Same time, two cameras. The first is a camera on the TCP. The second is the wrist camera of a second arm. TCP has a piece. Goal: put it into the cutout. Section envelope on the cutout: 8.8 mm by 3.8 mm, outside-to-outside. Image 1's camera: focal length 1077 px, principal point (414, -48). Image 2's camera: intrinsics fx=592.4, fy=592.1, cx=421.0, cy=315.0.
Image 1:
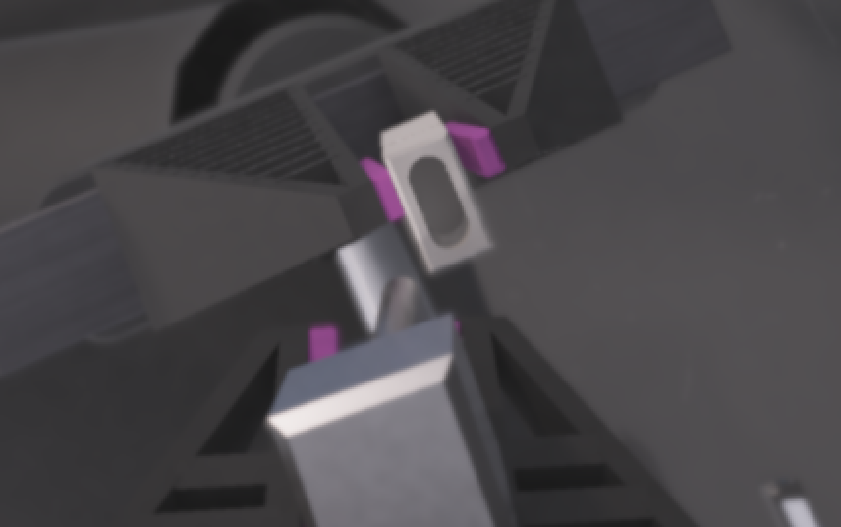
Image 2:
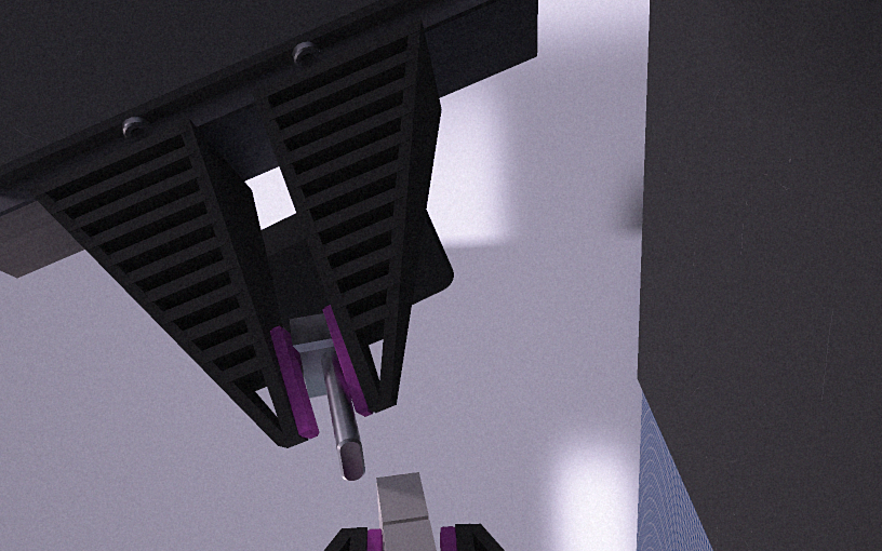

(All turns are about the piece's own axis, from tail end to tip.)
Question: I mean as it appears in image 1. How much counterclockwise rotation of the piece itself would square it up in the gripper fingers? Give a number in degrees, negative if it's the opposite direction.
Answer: -17
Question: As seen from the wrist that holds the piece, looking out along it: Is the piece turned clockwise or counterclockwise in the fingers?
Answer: Counterclockwise
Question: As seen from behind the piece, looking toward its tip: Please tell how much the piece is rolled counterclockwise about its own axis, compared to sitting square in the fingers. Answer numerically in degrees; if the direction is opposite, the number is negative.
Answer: +17
